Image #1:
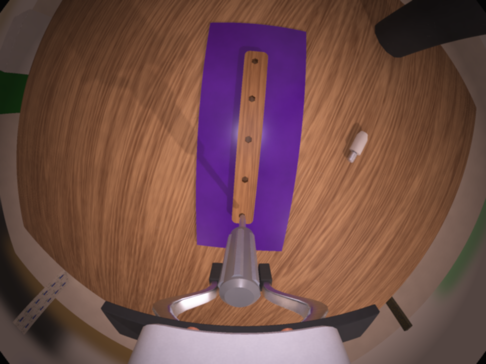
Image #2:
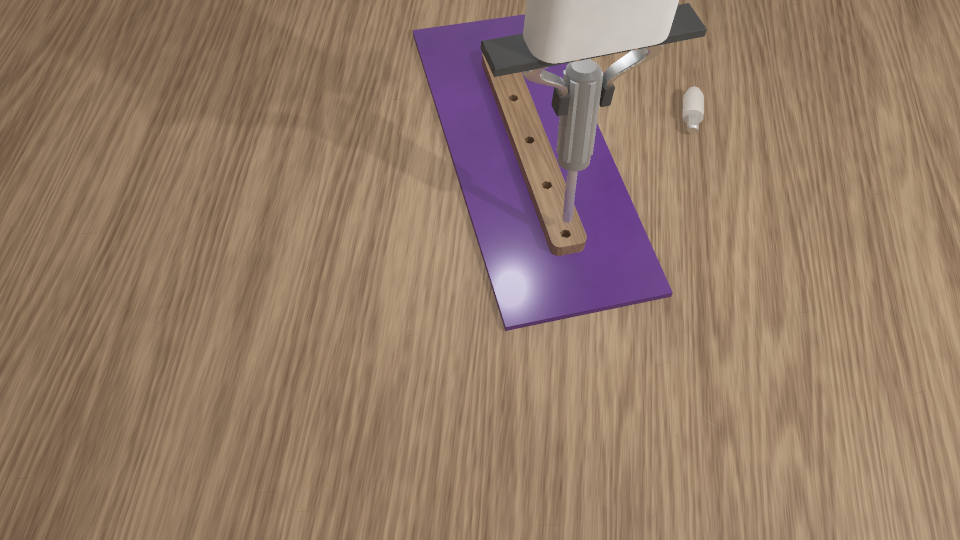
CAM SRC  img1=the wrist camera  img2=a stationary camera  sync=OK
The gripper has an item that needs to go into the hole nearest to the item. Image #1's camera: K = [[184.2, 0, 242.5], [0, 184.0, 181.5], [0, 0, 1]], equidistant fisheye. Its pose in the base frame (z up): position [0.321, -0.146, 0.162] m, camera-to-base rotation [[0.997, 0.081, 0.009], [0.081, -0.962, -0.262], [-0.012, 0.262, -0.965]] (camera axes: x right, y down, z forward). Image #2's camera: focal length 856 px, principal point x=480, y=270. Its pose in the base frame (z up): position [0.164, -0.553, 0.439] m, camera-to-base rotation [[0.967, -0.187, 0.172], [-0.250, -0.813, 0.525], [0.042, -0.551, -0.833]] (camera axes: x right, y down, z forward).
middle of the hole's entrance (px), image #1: x=241, y=215
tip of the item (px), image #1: x=242, y=217
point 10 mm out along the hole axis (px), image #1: x=241, y=219
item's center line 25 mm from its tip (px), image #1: x=242, y=225
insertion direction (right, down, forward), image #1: [0.01, -0.26, 0.97]
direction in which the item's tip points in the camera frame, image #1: [0.01, -0.14, 0.99]
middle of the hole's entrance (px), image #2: x=565, y=233
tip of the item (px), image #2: x=567, y=220
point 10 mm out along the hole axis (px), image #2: x=567, y=225
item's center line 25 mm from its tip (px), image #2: x=570, y=193
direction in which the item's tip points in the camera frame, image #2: [0.00, 0.65, 0.76]
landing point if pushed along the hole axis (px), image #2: x=565, y=229
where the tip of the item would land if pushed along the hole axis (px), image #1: x=242, y=213
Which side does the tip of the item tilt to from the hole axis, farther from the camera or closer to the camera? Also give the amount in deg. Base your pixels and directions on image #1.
7 degrees farther
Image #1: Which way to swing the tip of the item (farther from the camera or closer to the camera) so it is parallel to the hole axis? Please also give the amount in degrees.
7 degrees closer
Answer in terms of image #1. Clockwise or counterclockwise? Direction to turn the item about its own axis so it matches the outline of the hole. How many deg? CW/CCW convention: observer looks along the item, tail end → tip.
Unclear from this view: somewhere between 15 degrees clockwise and 13 degrees counterclockwise. I'd look again from closer, or from another side.
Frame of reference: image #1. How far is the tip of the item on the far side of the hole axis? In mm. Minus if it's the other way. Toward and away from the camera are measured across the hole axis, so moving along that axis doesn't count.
-3.6
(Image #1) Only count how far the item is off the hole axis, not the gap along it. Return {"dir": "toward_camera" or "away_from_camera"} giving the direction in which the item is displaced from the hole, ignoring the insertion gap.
{"dir": "toward_camera"}
